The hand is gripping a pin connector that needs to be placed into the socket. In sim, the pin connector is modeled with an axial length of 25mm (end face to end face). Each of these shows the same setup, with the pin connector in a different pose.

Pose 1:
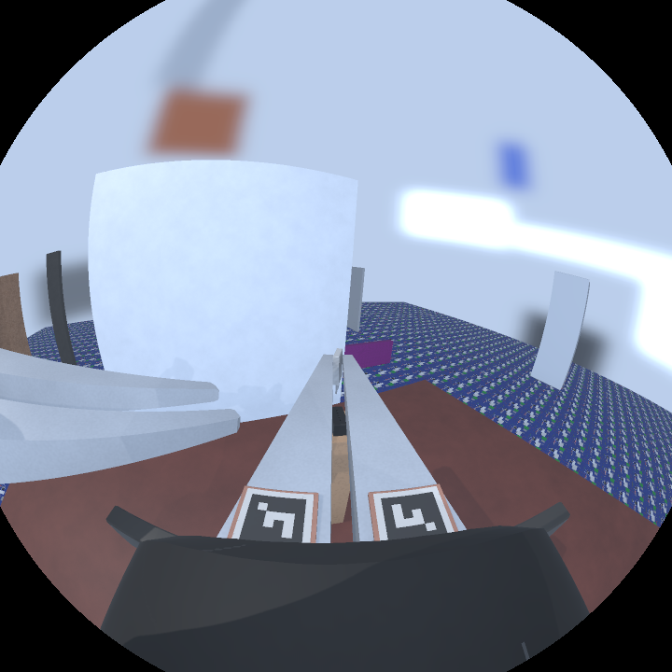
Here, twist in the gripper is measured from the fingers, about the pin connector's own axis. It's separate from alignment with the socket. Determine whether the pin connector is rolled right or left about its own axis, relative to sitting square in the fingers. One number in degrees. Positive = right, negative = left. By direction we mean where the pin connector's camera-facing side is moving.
-10
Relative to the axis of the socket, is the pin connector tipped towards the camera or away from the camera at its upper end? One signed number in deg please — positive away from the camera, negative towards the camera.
+1
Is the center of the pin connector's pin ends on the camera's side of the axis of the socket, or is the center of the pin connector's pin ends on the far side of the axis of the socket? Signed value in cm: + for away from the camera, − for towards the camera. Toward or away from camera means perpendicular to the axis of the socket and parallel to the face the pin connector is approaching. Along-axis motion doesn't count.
+0.64
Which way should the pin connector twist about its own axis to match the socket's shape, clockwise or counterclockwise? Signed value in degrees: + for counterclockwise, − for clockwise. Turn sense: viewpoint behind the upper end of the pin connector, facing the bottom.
+22

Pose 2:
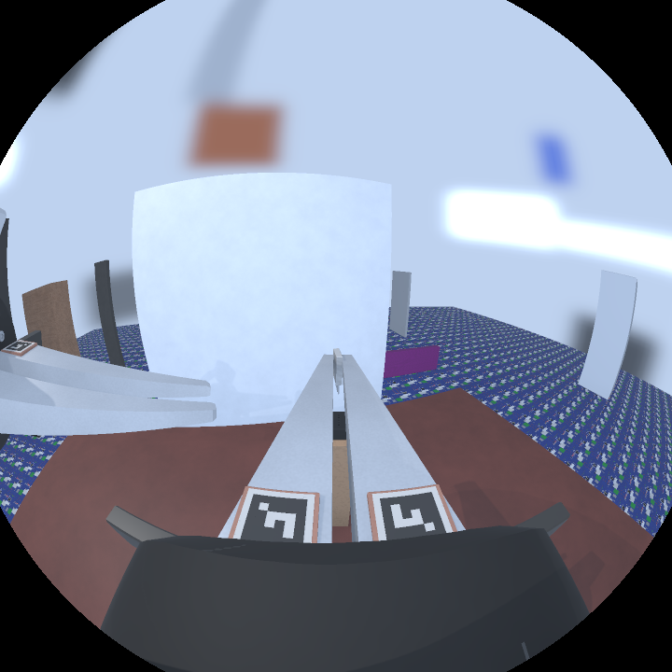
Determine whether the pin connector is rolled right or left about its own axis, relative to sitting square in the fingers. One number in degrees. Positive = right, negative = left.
+8
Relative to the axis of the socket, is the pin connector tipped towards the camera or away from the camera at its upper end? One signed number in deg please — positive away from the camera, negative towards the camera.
0
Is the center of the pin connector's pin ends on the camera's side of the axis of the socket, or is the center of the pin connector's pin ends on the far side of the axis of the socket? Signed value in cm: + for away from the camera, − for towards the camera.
+0.45
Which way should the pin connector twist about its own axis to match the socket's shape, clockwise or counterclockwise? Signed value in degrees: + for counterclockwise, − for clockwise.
-8

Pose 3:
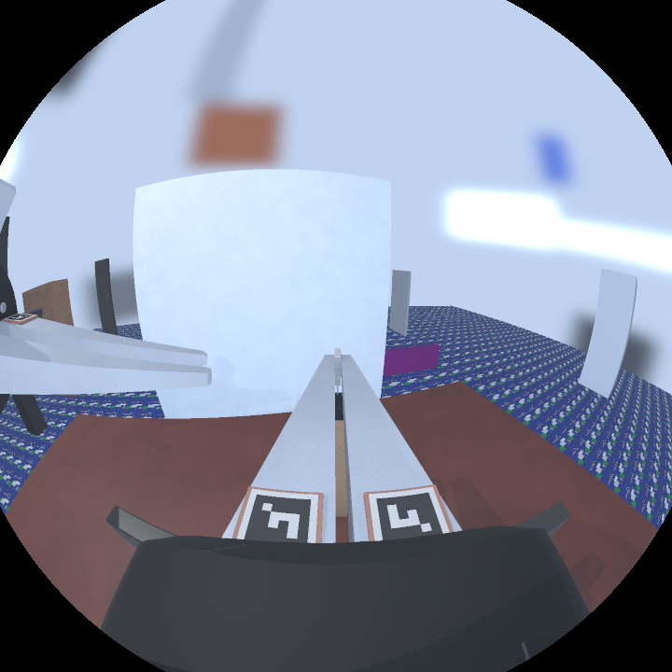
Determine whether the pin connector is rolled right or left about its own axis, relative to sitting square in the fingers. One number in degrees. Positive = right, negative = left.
0
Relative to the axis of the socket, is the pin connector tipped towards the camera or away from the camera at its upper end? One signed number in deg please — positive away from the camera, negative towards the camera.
0
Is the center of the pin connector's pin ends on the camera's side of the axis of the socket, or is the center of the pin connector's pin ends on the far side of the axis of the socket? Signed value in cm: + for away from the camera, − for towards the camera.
0.00
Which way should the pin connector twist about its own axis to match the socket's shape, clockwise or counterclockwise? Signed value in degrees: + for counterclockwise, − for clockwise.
0

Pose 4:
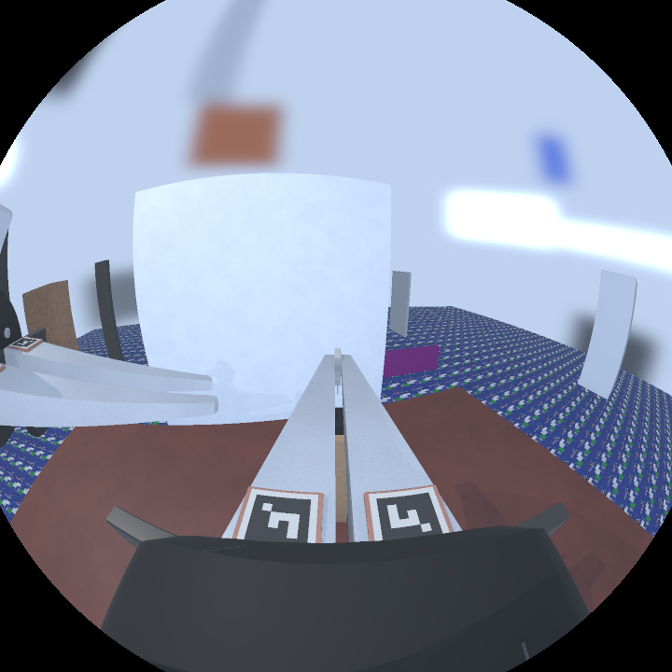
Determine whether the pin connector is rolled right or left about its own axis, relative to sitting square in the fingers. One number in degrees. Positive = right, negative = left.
0
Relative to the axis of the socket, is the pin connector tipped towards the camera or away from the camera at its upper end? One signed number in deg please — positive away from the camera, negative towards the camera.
0
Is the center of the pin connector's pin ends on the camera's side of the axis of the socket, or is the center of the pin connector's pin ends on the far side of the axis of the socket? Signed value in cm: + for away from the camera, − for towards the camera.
0.00
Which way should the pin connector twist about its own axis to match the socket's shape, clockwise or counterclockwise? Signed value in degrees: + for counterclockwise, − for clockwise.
0

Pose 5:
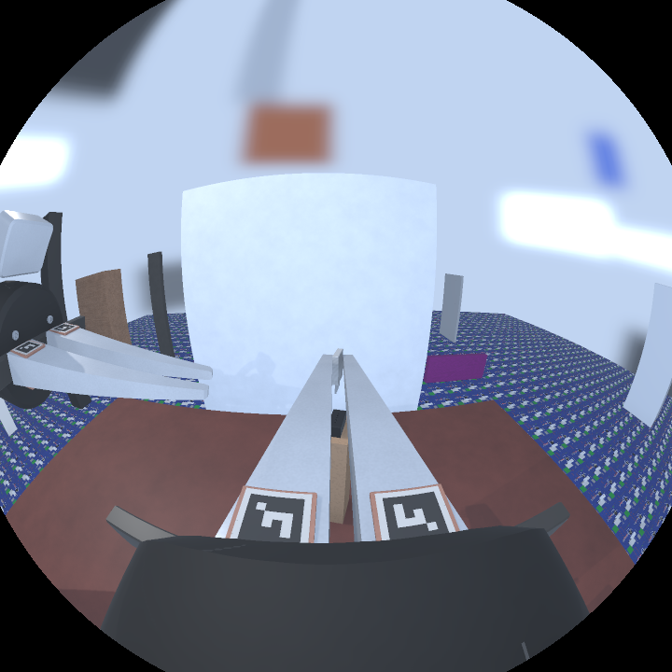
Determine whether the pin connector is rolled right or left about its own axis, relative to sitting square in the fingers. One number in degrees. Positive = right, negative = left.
-13
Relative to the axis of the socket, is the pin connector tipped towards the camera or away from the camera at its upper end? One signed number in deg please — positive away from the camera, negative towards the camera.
0
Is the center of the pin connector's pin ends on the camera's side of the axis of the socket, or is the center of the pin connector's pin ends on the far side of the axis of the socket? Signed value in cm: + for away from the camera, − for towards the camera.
-0.01
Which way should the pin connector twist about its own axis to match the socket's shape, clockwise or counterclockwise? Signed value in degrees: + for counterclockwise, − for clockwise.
0

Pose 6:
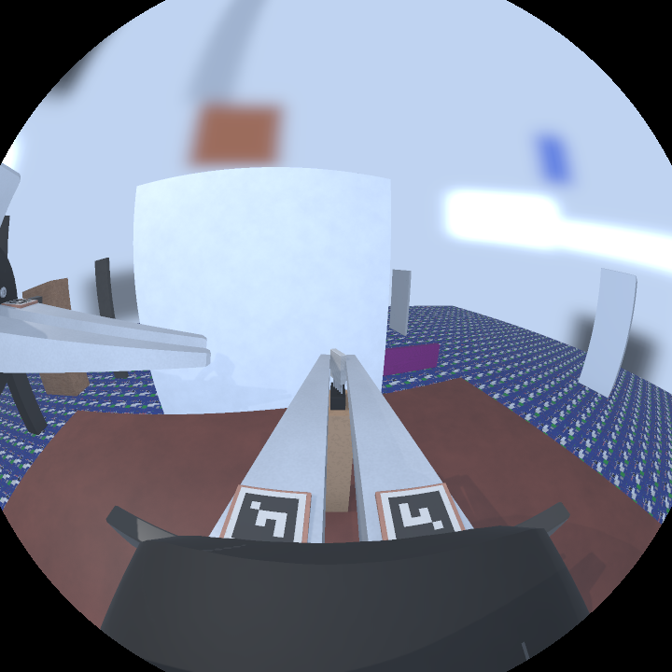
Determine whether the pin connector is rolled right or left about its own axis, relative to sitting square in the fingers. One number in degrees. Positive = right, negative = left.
+26
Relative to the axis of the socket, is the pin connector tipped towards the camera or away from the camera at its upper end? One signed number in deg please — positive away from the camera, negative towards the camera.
+3
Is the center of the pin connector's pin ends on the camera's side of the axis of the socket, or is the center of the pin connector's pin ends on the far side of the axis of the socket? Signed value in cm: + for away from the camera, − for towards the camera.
-0.21
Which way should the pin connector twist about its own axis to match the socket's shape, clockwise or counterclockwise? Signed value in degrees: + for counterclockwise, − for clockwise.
-26

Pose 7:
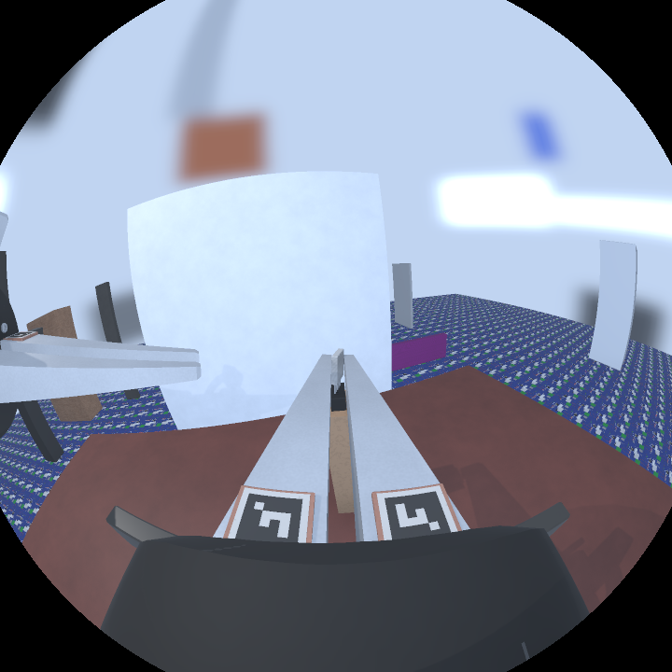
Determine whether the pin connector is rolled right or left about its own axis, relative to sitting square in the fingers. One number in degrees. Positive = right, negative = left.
-17
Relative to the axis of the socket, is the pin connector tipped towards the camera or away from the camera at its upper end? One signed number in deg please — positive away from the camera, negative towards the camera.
0
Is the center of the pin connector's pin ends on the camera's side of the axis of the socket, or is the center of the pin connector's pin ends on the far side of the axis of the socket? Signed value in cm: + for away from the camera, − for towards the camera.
0.00
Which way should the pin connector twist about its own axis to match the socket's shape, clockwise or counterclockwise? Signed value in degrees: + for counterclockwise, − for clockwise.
+17

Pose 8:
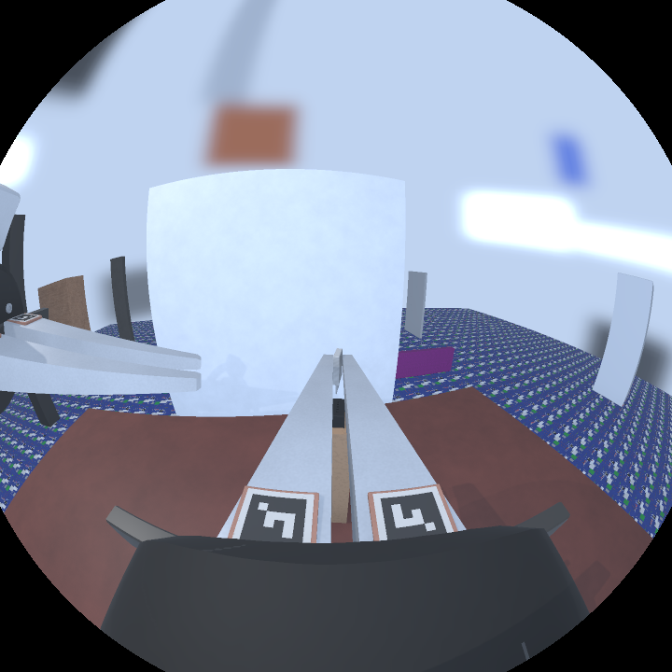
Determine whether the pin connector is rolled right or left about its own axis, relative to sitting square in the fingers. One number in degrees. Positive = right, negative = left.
-9
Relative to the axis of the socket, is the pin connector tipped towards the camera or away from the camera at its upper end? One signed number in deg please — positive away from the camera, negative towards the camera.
0
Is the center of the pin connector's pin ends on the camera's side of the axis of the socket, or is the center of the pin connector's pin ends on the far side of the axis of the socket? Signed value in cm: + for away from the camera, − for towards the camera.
+0.59
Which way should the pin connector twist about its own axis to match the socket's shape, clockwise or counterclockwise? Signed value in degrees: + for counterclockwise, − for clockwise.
+5
